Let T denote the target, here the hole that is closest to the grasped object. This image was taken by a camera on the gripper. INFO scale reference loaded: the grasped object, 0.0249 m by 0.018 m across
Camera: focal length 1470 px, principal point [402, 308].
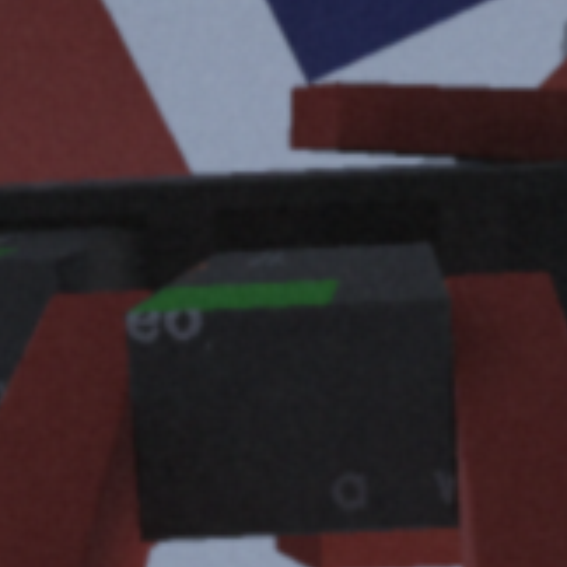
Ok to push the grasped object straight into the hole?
Yes. It's lined up and straight, so slide it straight in.

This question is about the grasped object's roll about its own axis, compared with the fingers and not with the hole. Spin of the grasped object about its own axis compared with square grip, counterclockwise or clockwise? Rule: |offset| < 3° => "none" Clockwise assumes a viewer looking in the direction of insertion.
none

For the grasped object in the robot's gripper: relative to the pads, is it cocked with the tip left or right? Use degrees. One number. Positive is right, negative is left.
0
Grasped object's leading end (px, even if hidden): [327, 324]
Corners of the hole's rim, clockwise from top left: [213, 208], [438, 198], [446, 370], [224, 380]
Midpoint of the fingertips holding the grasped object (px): [305, 358]
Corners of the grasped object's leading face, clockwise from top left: [221, 256], [426, 247], [432, 391], [230, 400]
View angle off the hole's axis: 6°

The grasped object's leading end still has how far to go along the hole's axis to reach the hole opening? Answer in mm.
Can't tell exactly from nearly end-on: probably 19 to 40 mm. A side view would settle it.
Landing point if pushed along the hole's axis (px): [336, 298]
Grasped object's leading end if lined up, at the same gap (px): [320, 314]
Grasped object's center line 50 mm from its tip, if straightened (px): [302, 398]
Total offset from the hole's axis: 1.4 mm
